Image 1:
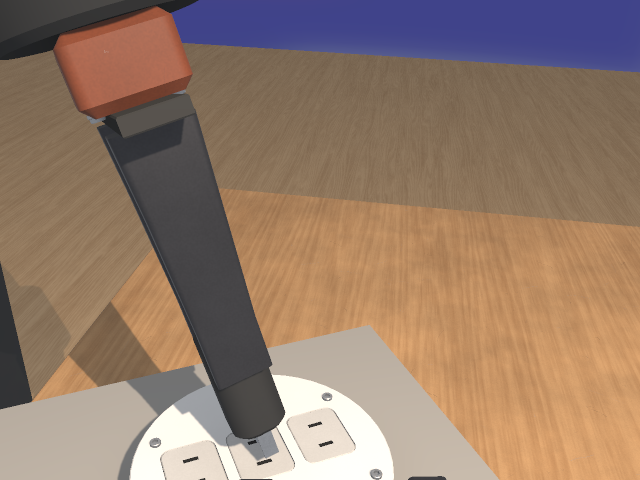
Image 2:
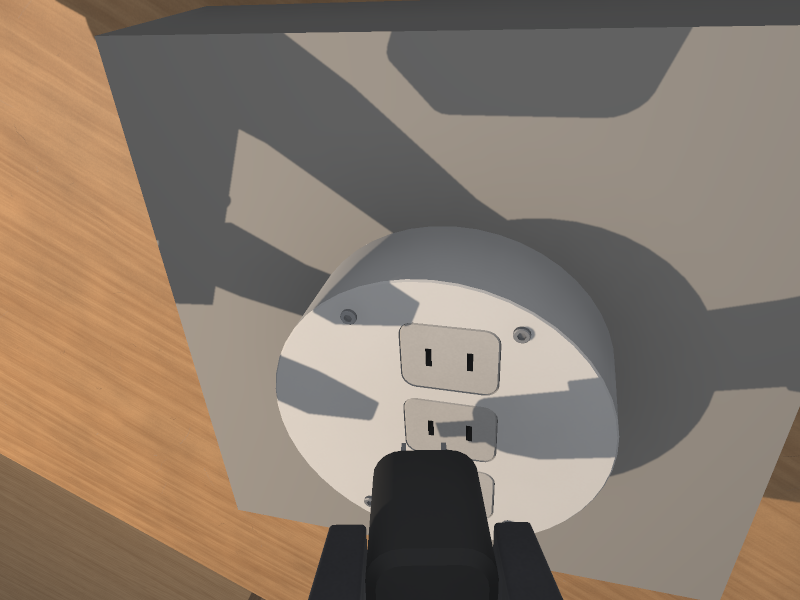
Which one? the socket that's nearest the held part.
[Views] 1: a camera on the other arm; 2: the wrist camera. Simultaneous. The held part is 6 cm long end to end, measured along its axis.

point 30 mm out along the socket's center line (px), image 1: (259, 400)
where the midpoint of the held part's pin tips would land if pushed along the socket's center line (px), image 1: (267, 462)
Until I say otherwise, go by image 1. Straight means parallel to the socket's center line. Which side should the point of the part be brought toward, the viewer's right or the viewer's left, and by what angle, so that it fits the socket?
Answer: The viewer's left, 18°
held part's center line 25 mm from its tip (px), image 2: (426, 500)
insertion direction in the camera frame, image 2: [0.25, -0.53, 0.81]
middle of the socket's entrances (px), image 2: (449, 430)
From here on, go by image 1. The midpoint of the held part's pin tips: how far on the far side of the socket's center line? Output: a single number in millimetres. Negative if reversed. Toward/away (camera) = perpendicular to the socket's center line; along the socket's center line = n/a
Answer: -6.1
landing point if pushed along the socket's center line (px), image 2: (429, 430)
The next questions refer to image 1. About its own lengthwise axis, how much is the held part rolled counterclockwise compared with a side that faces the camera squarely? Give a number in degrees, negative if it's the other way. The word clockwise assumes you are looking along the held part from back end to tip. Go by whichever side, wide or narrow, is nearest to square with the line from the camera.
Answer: 5
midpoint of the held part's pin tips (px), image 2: (423, 450)
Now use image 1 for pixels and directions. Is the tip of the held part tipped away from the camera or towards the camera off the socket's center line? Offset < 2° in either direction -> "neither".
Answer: towards
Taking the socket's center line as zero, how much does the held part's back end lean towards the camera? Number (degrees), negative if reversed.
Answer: -10
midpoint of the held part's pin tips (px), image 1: (267, 447)
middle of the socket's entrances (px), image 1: (259, 451)
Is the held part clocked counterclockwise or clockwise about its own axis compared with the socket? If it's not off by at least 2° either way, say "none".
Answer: none
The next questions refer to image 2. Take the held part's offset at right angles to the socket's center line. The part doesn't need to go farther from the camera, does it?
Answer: No, it doesn't.
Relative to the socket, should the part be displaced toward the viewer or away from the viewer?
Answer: Toward the viewer
